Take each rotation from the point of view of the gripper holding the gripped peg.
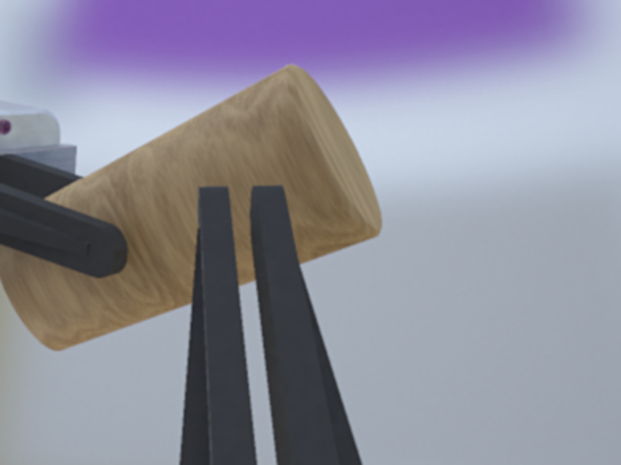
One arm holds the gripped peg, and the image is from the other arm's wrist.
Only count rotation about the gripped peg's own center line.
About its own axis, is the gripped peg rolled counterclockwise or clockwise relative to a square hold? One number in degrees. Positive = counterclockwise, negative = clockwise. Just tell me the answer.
-13
